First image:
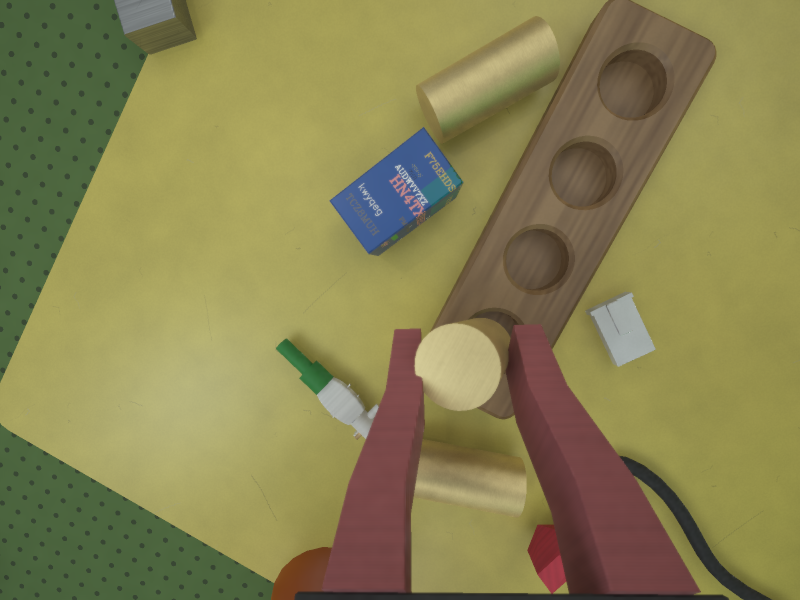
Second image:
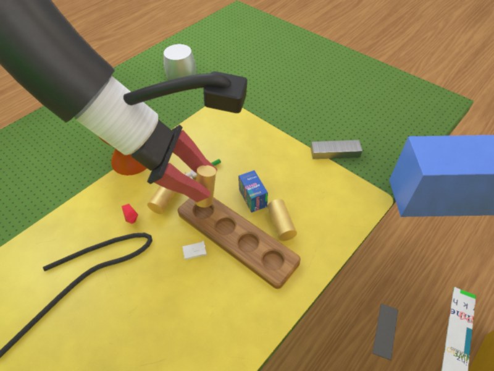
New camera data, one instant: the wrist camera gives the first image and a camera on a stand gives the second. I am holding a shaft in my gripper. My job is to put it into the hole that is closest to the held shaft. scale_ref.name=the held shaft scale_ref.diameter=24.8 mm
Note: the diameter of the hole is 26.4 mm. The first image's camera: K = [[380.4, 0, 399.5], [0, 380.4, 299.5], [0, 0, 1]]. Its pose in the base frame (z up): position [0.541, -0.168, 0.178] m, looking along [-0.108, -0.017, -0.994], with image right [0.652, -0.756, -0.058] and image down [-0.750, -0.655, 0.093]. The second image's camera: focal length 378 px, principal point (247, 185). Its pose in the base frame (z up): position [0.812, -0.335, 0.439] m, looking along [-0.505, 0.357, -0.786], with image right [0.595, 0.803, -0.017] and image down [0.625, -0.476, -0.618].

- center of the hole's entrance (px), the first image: (494, 341)
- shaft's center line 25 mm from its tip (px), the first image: (471, 355)
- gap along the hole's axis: 9.7 mm
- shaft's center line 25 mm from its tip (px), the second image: (205, 186)
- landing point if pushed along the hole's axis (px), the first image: (477, 343)
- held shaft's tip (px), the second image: (203, 201)
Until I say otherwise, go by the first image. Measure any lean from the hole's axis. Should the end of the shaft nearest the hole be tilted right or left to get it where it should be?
left
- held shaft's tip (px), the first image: (481, 347)
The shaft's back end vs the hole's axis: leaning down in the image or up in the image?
up
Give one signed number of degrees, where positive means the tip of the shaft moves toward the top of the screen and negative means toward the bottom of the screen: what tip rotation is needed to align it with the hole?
6
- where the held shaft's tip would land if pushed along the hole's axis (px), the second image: (204, 205)
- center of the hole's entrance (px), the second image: (203, 209)
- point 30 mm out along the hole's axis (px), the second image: (200, 196)
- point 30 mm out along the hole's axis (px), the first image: (509, 358)
